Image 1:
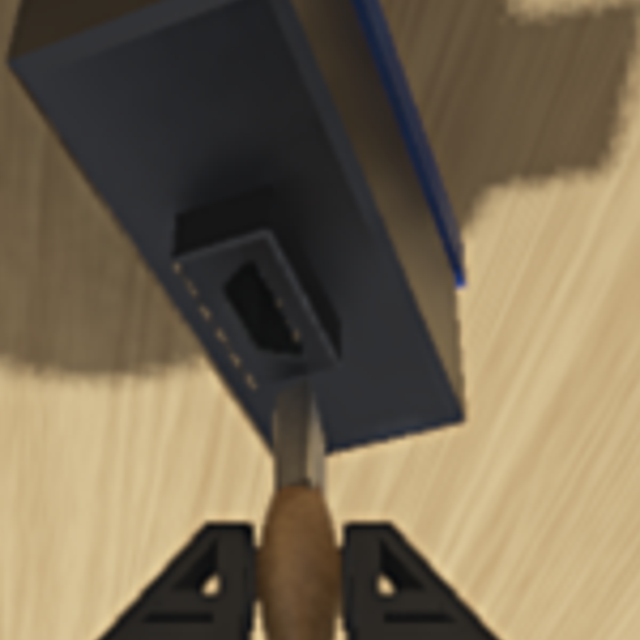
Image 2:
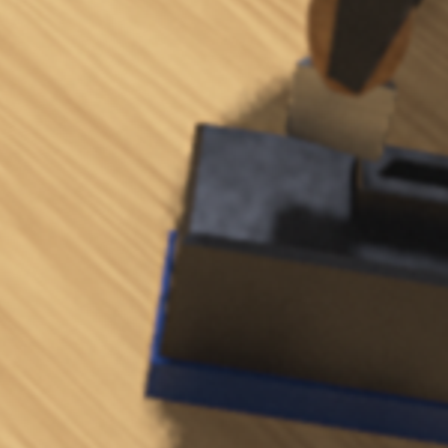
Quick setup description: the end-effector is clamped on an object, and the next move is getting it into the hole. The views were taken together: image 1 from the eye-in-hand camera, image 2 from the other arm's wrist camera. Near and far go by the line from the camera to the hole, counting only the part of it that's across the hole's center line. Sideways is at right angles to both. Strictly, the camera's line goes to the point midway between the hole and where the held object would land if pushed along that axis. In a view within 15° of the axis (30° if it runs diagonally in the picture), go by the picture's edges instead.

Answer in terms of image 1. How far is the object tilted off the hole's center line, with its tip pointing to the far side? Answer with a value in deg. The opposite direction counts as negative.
-2
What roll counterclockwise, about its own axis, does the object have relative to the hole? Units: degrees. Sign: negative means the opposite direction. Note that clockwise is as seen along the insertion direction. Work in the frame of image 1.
-14
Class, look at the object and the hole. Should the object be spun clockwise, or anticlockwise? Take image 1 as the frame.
anticlockwise
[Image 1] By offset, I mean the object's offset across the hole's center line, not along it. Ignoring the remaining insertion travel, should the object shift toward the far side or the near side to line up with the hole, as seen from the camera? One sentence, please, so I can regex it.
It should shift toward the near side.
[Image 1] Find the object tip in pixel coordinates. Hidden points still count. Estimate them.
(299, 418)
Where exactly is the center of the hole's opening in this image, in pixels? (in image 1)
(260, 317)
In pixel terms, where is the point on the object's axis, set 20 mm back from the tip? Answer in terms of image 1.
(299, 557)
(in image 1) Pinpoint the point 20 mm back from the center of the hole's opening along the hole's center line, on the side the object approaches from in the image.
(254, 457)
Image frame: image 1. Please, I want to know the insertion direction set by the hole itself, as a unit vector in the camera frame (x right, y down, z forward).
[0.01, -0.86, 0.52]
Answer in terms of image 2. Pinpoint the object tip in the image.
(335, 140)
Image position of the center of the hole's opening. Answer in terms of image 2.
(427, 173)
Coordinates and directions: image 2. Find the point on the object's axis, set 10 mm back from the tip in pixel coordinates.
(345, 90)
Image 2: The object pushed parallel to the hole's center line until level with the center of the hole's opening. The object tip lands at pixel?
(332, 151)
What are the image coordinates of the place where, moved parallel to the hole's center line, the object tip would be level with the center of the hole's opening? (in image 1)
(299, 404)
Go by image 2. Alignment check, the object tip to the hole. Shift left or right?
right
